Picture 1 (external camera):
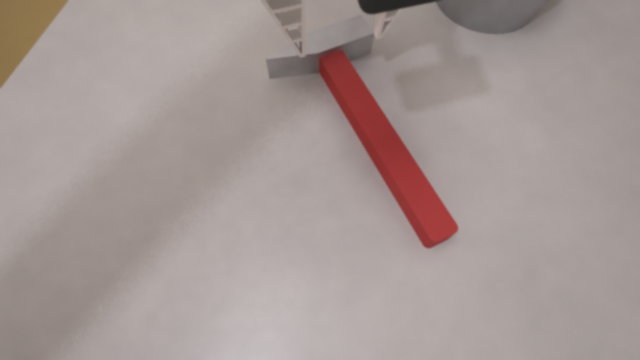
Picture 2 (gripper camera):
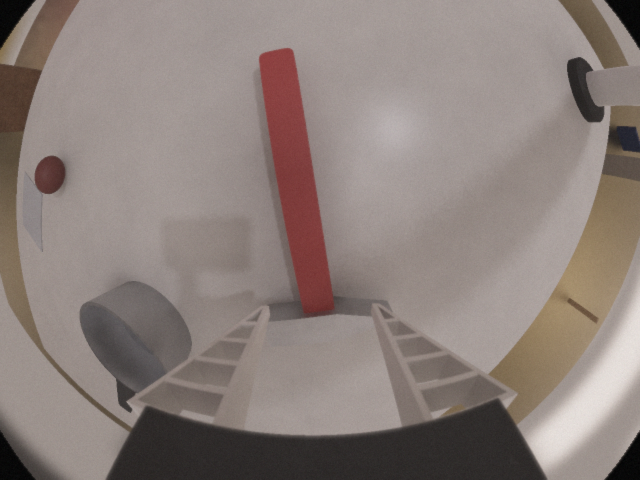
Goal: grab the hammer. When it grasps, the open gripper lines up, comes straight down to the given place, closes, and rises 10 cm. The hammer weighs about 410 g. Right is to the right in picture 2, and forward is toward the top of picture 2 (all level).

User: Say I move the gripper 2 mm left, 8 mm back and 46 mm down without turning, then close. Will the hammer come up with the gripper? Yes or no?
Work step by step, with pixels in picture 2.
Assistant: Open fingertips: (278, 284) and (354, 283)
Their height above the table: 4 mm
Way in: clear.
The fingers overlap it by 14 mm from their tips.
Width at the pads: 23 mm
Once gripped, the pads press on it about 5° from head-on.
Weight: about 410 g
Center of mass: (315, 308), 17 mm horizontally from the middle of where it's gripped
The pads can hold that.
Answer: Yes
